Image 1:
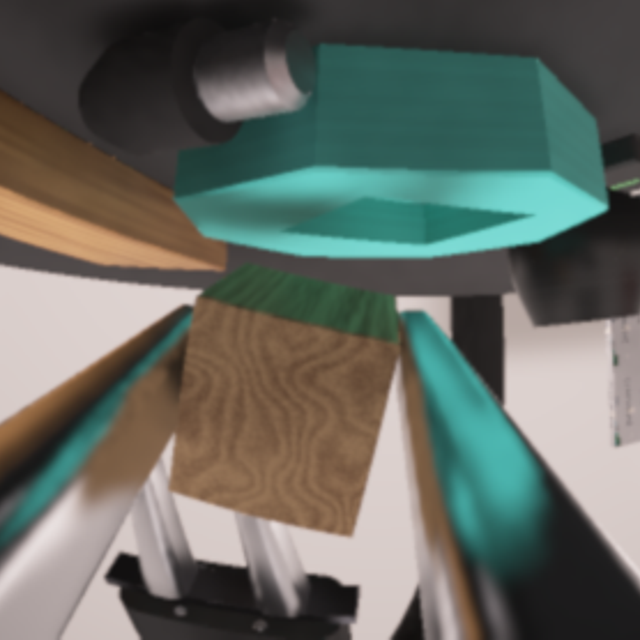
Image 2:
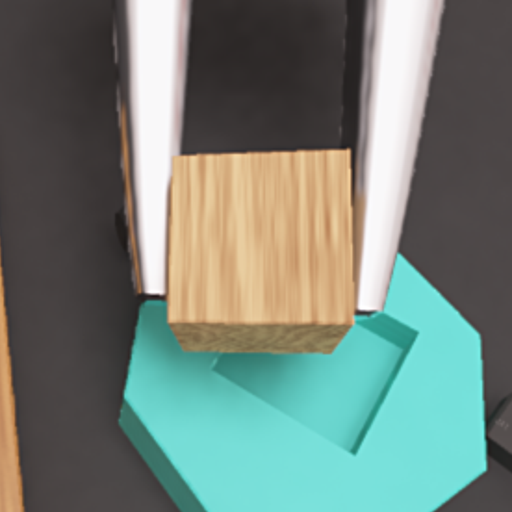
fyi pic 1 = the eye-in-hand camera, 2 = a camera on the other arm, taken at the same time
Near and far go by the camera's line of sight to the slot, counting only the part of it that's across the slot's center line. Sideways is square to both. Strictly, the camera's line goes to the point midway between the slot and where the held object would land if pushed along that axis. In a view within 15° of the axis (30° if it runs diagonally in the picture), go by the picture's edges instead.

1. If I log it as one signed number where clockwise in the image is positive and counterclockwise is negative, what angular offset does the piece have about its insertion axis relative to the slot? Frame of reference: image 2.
-30°
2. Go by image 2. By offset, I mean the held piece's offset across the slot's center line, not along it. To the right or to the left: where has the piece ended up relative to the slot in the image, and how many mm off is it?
To the left, 20.0 mm
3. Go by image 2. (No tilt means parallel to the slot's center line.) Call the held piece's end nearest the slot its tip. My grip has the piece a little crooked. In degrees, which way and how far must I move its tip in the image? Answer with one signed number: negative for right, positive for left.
3°
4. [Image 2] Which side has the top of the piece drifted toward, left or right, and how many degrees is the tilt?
Left, 3°
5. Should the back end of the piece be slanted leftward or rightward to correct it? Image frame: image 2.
It should be slanted rightward.
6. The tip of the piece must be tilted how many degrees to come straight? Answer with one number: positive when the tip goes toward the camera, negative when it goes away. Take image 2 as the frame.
+21°
